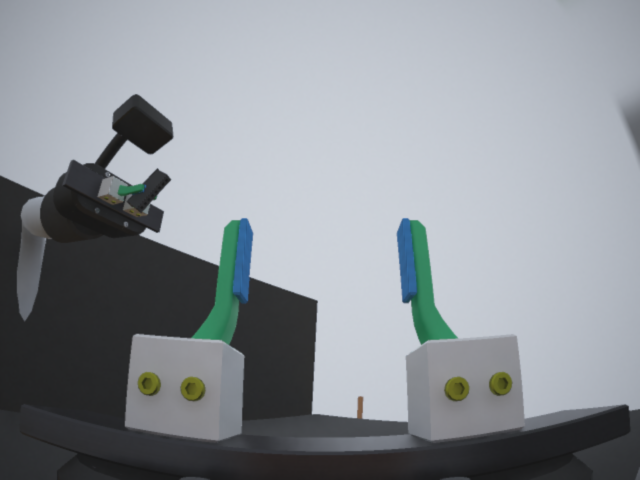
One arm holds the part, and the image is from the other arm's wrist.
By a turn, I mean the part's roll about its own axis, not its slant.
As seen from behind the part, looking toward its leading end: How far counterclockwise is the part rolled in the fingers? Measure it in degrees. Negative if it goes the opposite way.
15
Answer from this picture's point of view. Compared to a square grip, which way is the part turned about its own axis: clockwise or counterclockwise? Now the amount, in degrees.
Clockwise, 15°
